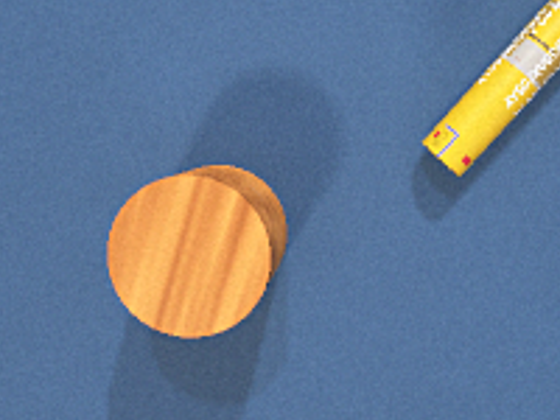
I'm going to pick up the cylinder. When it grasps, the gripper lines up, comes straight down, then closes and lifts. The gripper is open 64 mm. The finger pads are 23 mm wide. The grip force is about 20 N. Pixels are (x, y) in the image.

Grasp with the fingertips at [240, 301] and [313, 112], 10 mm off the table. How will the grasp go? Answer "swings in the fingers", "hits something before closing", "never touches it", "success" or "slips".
hits something before closing
